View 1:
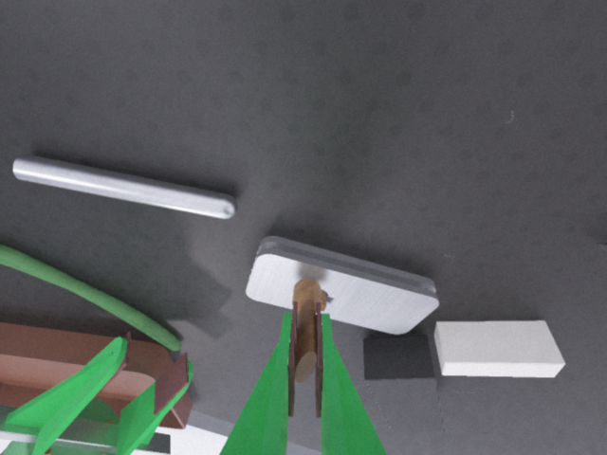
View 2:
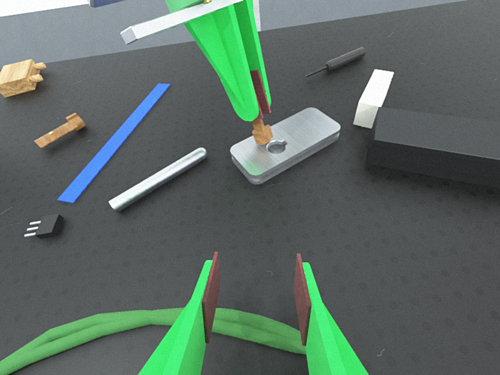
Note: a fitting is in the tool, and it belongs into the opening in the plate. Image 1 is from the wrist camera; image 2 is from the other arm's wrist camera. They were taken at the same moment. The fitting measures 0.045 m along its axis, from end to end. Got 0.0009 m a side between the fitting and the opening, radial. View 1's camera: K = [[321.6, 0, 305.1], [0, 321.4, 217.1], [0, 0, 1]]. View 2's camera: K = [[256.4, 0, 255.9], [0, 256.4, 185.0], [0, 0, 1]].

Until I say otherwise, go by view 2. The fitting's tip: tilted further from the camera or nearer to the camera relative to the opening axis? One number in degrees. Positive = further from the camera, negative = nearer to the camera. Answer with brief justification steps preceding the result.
Tip at (263, 141)
10 mm back along its center line: (260, 130)
If it were straight, that would be at (262, 131)
The difference has a component of 2.2 px further from the camera
At about 0.81 px/mm, that's 2.2 / 0.81 = 2.7 mm
Its back end leans asin(2.7 / 10) = 16° that way, so its tip points nearer to the camera
=> -16

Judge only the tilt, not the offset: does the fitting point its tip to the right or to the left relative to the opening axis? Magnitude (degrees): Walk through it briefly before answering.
Tip at (263, 141)
10 mm back along its center line: (260, 130)
If it were straight, that would be at (262, 131)
The difference has a component of 2.8 px to the left
At about 1.24 px/mm, that's 2.8 / 1.24 = 2.3 mm
Its back end leans asin(2.3 / 10) = 13° that way, so its tip points to the right
=> 13° right

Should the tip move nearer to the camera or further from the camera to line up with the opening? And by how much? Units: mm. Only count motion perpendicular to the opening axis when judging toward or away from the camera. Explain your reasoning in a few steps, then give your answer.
View 2: tip at (263, 141), opening at (276, 146)
View 1: tip at (307, 289), opening at (313, 296)
Let g be the gap along the axis, d the offset away from view 2's camera, and s the offset to the right in view 2
s ≈ -10.1 mm
In view 2 it looks 5.3 mm out along the axis: 0.73 g + 0.69 d + 0.02 s = 5.3
In view 1 it looks -3.1 mm out along the axis: 0.84 g - 0.36 d + 0.4 s = -3.1
Solving: g = 3.1 mm, d = 4.7 mm
=> 4.7 mm nearer

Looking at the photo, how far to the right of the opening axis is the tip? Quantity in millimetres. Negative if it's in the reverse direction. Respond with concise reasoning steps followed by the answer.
Tip at (263, 141), opening at (276, 146)
Gap along the axis ≈ 3.2 mm
Pushed straight in, it lands at (263, 143)
Its miss has a component of 12.2 px to the left
Scale that way ≈ 1.2 px/mm
Offset = 12.2 / 1.2 = 10.2 mm
=> -10.2

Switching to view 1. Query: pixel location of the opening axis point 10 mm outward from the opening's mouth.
(311, 314)

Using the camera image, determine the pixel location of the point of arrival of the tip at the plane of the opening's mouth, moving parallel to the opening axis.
(307, 283)

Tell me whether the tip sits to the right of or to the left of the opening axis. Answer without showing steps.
Left

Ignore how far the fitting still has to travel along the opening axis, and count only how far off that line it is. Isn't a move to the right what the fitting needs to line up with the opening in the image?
Yes

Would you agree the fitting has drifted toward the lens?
Yes

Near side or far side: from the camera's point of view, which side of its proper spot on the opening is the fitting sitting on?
Near side

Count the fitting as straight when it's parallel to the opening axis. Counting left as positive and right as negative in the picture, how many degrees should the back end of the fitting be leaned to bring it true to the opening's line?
3°

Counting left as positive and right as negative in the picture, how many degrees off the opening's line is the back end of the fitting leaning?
-3°
